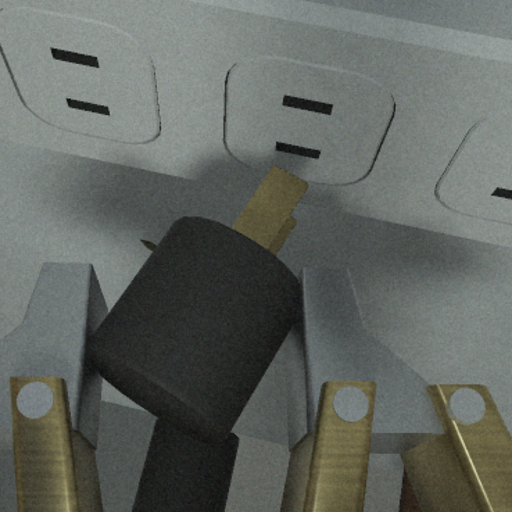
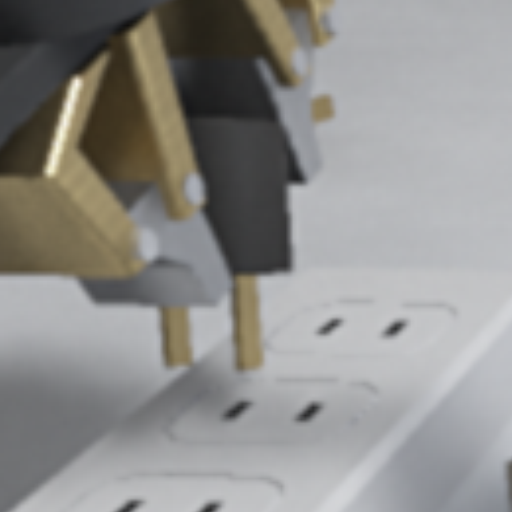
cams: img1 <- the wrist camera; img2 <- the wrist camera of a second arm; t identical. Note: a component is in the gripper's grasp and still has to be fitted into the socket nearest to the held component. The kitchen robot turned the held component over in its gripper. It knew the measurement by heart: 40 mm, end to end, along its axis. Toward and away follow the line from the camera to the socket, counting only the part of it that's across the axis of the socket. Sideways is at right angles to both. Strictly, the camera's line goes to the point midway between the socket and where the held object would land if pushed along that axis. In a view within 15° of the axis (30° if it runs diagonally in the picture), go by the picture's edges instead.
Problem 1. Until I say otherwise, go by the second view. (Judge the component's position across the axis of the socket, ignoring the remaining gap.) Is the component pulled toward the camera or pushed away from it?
pushed
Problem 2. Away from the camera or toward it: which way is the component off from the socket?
away
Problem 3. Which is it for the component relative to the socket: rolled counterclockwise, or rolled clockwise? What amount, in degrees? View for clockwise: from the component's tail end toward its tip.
2° clockwise
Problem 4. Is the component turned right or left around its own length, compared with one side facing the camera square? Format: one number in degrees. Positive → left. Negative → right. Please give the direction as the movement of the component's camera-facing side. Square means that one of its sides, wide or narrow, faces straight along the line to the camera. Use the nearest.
+31
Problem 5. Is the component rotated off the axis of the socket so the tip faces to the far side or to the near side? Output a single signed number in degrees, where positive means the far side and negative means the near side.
-15
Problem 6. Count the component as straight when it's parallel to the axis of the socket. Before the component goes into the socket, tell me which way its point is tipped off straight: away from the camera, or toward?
Toward
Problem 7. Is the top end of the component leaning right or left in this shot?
Right.
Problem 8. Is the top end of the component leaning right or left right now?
Right
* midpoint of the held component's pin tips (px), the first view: [286, 194]
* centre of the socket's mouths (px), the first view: [302, 128]
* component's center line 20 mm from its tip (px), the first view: [224, 290]
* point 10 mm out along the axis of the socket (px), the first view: [290, 182]
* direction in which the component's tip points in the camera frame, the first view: [0.52, -0.77, 0.37]
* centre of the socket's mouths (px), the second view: [273, 411]
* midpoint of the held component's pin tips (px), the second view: [214, 368]
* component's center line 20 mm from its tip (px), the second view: [204, 245]
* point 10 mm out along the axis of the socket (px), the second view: [258, 355]
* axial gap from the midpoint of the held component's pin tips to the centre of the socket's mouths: 7.4 mm
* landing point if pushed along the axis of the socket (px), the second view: [225, 409]
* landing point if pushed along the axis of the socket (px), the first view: [294, 157]
